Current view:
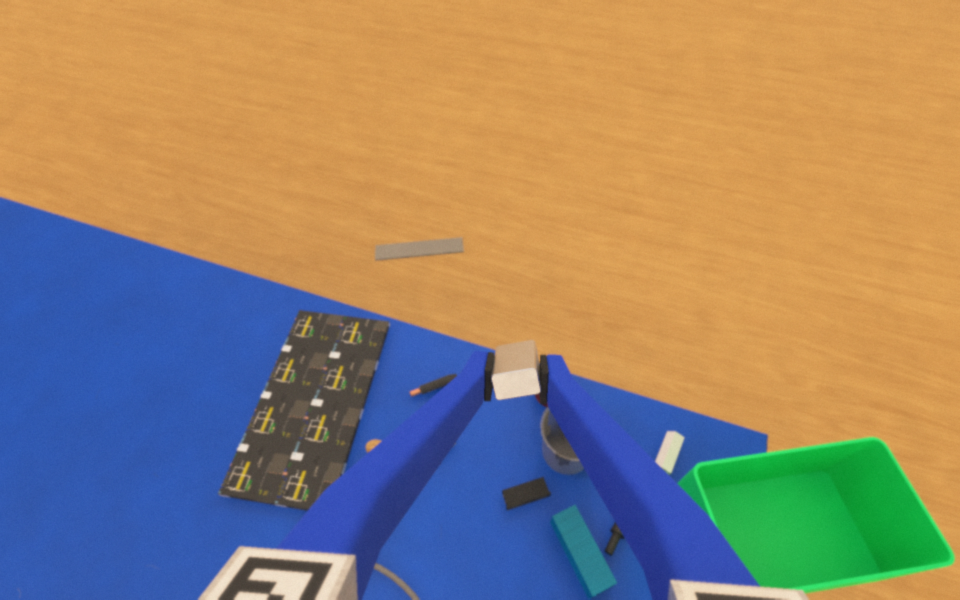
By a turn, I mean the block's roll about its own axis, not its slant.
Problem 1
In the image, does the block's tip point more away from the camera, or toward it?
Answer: away

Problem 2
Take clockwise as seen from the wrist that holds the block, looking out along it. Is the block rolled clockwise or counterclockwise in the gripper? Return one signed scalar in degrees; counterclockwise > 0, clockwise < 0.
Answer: 13.1
